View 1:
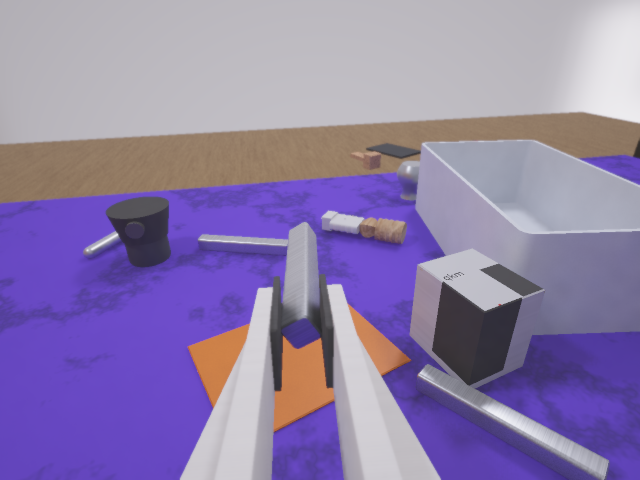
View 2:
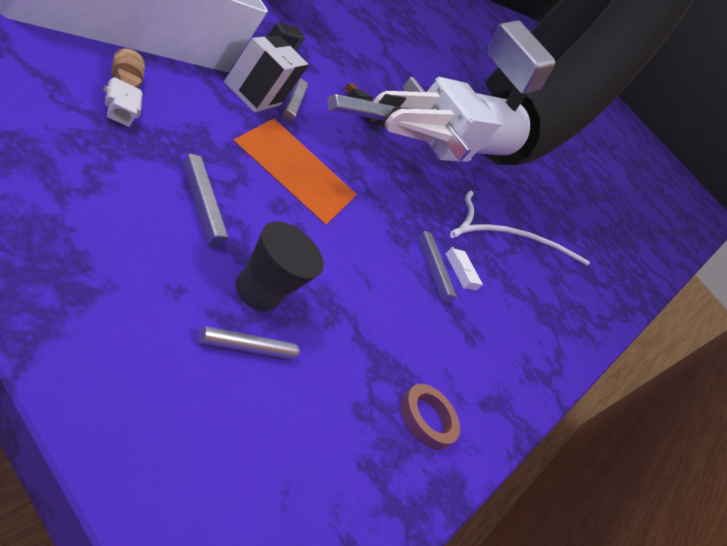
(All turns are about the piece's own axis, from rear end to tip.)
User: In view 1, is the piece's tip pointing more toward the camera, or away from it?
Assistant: away
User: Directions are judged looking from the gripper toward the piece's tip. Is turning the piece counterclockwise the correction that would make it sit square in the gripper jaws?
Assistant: no
